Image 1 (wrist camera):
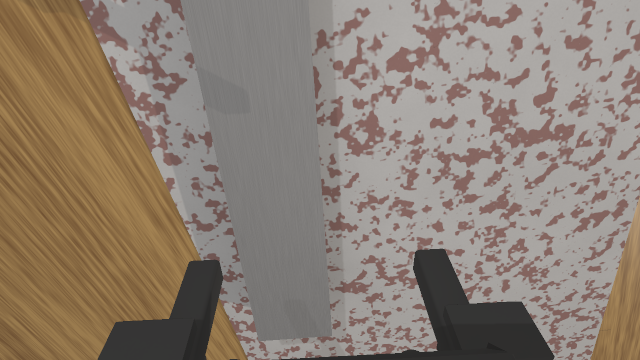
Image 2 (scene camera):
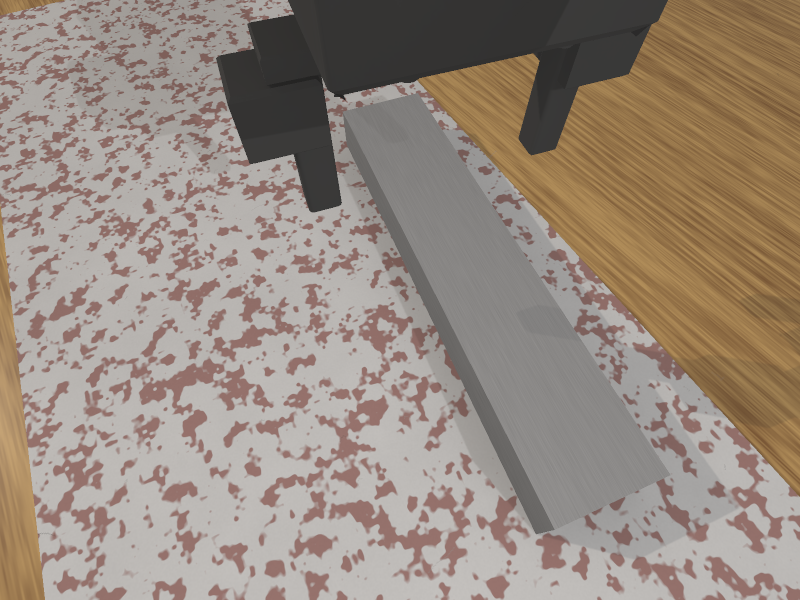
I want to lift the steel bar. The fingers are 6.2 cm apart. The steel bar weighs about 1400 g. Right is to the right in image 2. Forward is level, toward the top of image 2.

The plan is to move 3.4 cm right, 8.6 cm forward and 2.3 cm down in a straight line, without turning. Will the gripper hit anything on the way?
No
